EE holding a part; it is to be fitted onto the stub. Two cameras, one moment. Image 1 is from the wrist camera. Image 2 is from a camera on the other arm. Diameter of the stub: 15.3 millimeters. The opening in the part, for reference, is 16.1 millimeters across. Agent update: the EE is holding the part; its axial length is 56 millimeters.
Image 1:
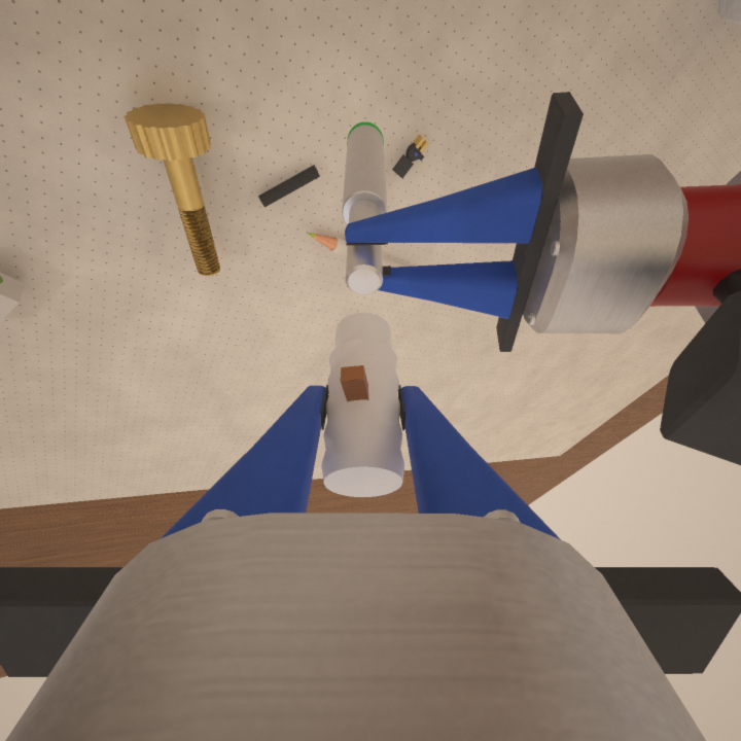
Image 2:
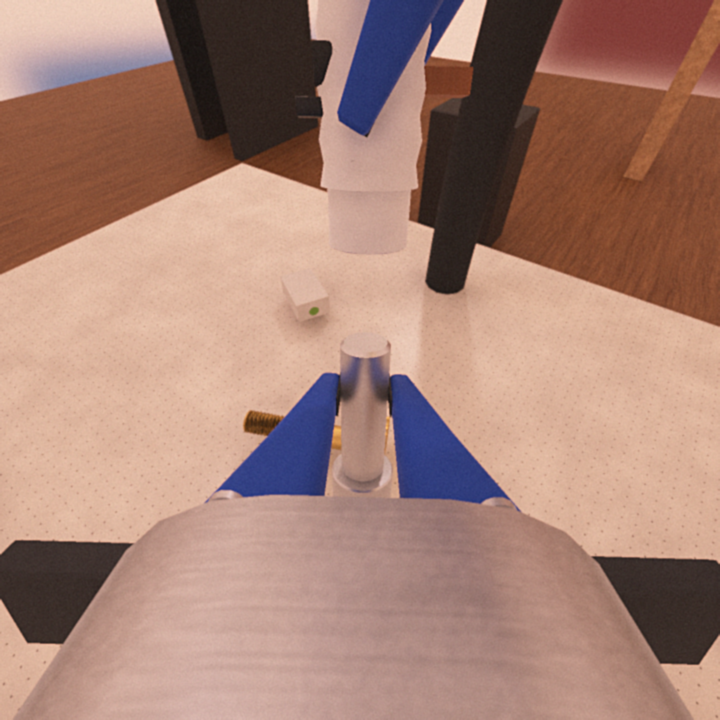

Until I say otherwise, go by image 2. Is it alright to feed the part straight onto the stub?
Yes. It's lined up and straight, so guide it straight on.
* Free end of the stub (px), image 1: x=363, y=282
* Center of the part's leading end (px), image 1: x=363, y=332
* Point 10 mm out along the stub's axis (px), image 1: x=363, y=298
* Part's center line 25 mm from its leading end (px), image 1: x=363, y=388
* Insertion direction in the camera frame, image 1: [0.00, -0.79, 0.61]
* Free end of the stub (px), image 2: x=365, y=341
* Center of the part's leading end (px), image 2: x=367, y=244
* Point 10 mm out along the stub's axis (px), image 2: x=366, y=310
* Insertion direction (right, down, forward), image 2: [-0.01, 0.87, 0.50]
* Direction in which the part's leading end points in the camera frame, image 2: [-0.01, 0.86, 0.51]
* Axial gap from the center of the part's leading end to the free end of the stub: 28.2 mm
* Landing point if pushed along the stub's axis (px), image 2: x=365, y=341
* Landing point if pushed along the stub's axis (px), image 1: x=363, y=282
